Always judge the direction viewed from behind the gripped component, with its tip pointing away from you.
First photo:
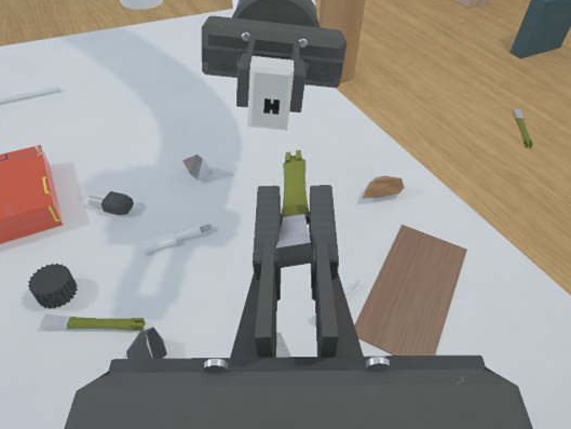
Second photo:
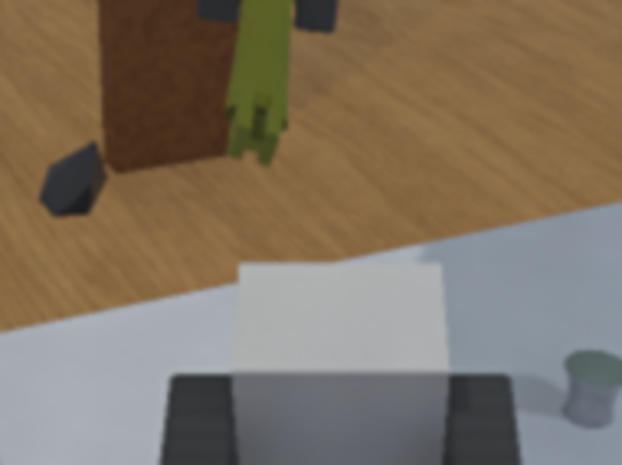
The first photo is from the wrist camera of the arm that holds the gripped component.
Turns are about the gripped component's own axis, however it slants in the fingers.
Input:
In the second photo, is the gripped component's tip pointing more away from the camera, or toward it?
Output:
toward
